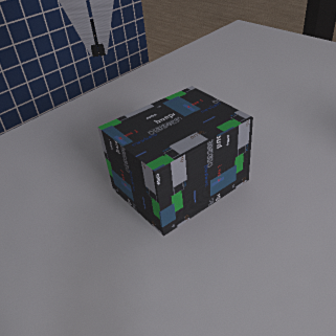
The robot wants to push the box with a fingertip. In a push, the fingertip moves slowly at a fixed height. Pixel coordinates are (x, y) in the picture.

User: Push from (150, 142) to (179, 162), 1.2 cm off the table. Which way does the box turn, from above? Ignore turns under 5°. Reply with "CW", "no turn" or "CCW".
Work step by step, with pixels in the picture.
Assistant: In the picture, it goes mostly right.
The center of mass is at (178, 155). Projected to the push's height, it's at (180, 175).
The push's line passes above the center of mass.
Pushing right, above the center of mass, turns it clockwise.
Answer: CW
